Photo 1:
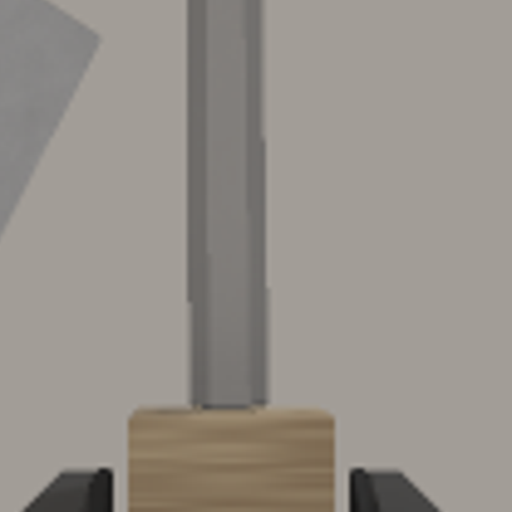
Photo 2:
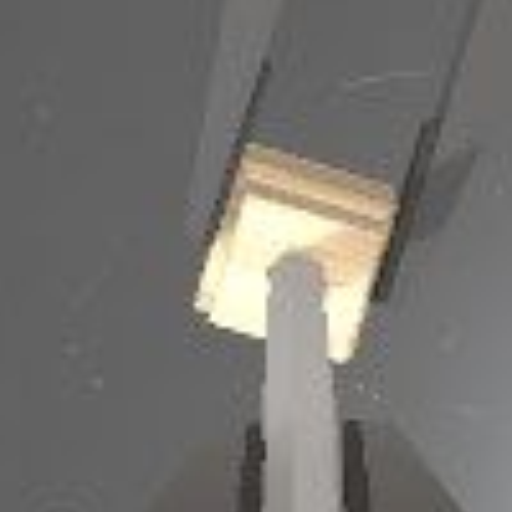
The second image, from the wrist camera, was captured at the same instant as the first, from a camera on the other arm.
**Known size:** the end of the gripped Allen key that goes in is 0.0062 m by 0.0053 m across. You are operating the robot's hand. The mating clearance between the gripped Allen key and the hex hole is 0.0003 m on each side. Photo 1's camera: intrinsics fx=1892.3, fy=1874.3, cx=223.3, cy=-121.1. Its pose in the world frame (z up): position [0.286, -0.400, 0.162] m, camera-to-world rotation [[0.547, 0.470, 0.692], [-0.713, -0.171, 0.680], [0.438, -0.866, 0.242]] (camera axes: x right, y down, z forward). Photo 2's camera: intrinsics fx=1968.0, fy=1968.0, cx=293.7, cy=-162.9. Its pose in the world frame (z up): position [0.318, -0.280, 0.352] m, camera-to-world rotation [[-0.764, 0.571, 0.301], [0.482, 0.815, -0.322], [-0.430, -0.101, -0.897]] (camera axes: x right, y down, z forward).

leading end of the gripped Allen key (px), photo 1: (229, 407)
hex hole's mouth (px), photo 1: (229, 409)
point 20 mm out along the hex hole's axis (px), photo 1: (227, 151)
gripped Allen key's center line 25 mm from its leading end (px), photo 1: (225, 86)
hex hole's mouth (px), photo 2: (296, 279)
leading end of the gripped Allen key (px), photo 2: (296, 281)
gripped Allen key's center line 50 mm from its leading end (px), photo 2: (301, 429)
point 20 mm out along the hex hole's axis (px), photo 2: (296, 329)
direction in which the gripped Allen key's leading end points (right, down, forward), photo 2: [-0.01, -0.01, 1.00]
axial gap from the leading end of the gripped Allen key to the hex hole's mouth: 0.2 mm
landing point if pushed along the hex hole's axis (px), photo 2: (296, 281)
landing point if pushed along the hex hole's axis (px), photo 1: (229, 409)
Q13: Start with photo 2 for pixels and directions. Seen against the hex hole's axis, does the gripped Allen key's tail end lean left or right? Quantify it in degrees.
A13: 0°
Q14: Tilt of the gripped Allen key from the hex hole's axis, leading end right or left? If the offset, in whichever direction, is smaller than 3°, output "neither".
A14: neither
